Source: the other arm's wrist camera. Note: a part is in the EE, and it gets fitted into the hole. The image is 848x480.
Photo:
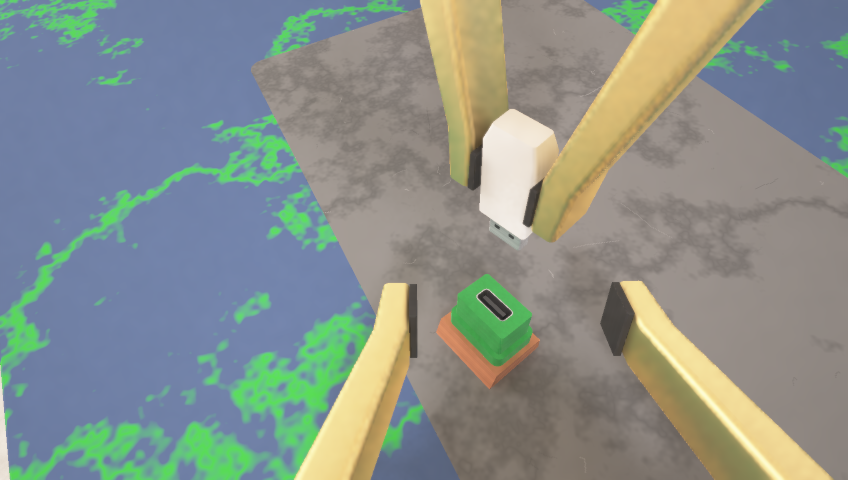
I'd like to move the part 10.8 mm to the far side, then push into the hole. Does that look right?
Not yet. That move goes the wrong way. Tilt the part's rear end 4 deg to the far side, pivoting on its tip. Roll it 6 deg clockwise, as seen from its rear end. Move the part 10.8 mm to the near side. Then slide it straight in.

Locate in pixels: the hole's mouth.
(494, 304)

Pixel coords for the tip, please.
(508, 236)

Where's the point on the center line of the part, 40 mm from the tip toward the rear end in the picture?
(519, 150)

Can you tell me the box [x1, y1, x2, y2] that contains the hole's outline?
[475, 288, 513, 321]

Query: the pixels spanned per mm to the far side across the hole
2.3

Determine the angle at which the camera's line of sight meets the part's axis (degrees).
37 deg

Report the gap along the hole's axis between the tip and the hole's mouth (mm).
26.8 mm

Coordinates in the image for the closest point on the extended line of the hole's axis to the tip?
(502, 260)

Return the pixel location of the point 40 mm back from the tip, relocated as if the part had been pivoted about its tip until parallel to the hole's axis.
(525, 144)

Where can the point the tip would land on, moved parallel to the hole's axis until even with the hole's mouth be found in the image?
(499, 281)

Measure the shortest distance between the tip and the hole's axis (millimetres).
10.8 mm
